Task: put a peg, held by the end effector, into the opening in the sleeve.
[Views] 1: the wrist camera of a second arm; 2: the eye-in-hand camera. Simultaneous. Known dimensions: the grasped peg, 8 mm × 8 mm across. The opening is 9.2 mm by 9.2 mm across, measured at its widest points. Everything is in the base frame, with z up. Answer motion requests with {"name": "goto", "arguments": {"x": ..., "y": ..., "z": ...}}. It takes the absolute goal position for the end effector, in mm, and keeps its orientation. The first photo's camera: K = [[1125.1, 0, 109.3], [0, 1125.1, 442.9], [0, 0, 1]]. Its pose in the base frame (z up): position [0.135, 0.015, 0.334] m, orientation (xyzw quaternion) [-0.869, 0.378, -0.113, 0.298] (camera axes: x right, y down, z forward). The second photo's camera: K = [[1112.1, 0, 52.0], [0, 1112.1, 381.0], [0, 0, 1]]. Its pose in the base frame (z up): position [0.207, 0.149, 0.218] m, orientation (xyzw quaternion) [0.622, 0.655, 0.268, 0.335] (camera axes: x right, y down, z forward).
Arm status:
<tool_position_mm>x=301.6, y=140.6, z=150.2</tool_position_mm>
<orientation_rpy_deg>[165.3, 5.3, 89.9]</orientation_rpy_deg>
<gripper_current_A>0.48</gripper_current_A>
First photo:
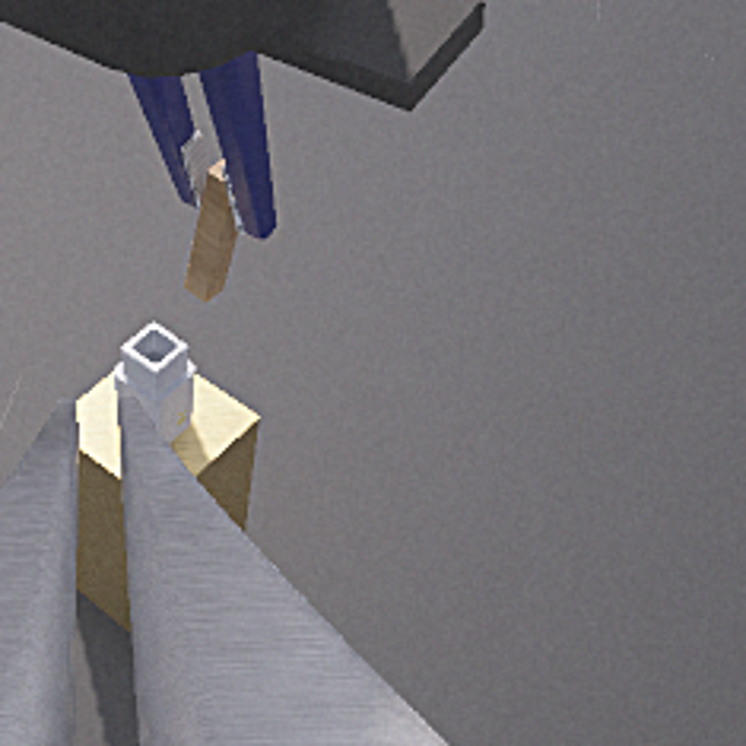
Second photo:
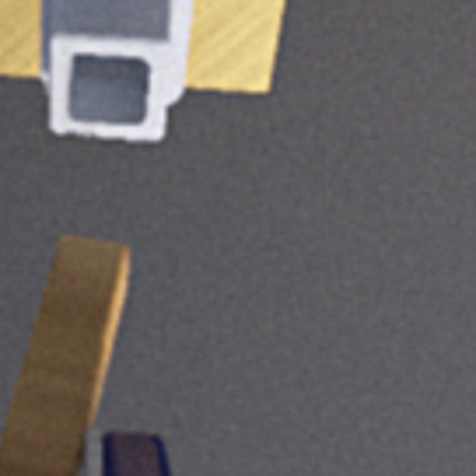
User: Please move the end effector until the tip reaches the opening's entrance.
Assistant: {"name": "goto", "arguments": {"x": 283.0, "y": 140.9, "z": 142.5}}
